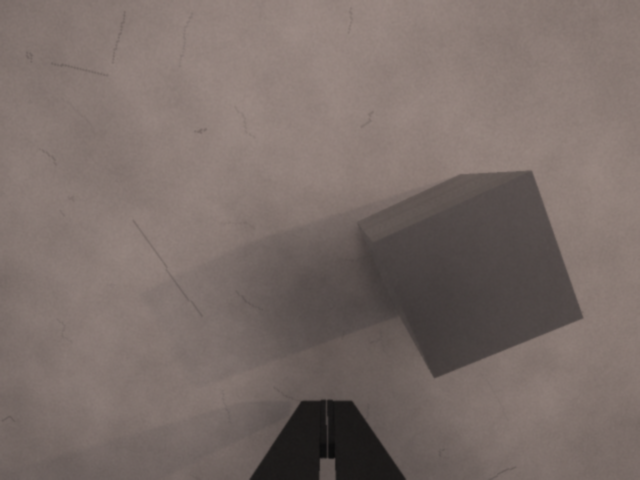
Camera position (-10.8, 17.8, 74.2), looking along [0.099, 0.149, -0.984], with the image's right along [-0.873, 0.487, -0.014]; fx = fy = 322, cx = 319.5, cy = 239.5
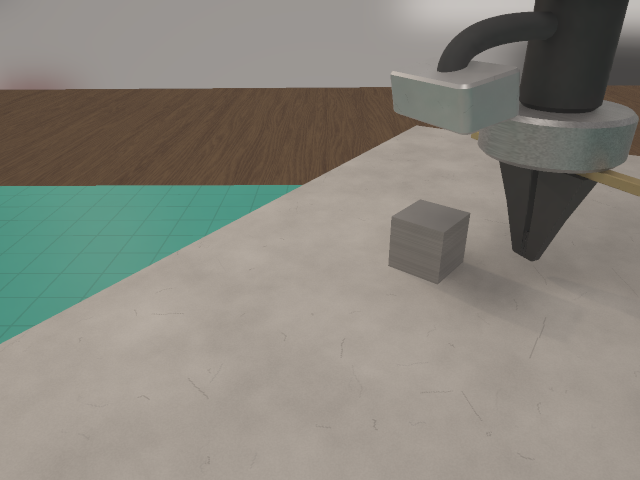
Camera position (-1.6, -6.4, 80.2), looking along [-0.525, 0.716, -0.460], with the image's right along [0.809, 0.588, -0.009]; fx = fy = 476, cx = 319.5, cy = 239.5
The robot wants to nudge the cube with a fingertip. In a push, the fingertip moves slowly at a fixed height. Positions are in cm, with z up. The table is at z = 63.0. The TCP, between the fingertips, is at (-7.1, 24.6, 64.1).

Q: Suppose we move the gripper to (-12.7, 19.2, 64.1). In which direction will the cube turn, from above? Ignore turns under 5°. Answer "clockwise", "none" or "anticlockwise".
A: clockwise

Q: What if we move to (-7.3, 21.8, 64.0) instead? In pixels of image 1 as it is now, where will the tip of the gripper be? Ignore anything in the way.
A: (293, 336)

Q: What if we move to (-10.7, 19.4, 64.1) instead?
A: (347, 229)

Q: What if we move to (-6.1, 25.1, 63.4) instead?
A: (310, 414)
